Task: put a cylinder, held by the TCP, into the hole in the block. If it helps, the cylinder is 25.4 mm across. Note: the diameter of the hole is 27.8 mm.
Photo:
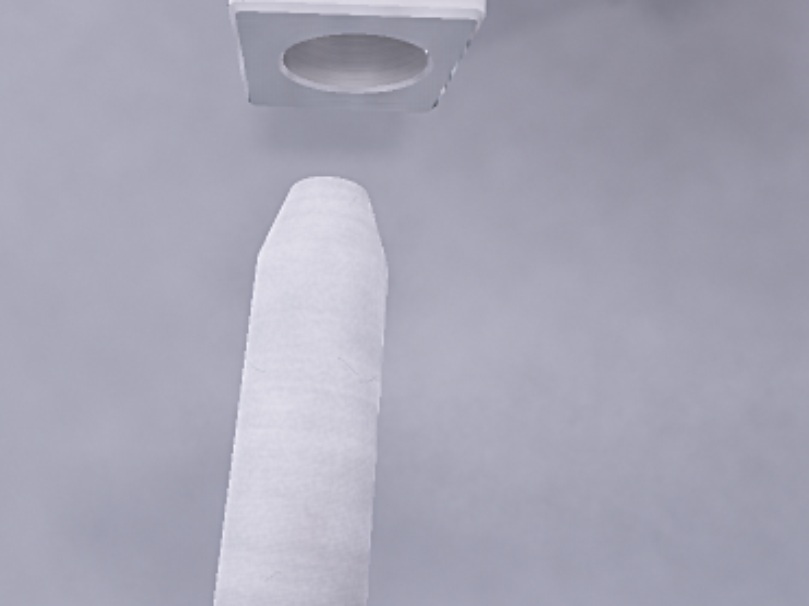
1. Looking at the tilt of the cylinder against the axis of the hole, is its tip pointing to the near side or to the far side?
Far side
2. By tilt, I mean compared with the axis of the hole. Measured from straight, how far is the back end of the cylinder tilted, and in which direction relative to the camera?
16°, toward the camera
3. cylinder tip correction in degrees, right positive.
-2
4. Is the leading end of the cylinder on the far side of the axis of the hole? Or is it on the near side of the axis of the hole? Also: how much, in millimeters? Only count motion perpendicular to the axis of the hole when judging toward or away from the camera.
7.6 mm to the far side
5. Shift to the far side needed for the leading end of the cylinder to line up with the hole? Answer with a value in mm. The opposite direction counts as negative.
-7.6
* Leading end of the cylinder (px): (329, 196)
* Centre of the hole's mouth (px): (354, 66)
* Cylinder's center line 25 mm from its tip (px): (317, 313)
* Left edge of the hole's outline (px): (282, 65)
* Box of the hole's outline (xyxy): [283, 36, 428, 91]
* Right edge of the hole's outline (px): (427, 68)
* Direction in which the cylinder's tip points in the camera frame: [0.11, -0.94, 0.33]
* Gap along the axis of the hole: 23.8 mm
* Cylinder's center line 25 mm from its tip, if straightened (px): (323, 321)
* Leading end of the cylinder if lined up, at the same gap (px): (349, 188)
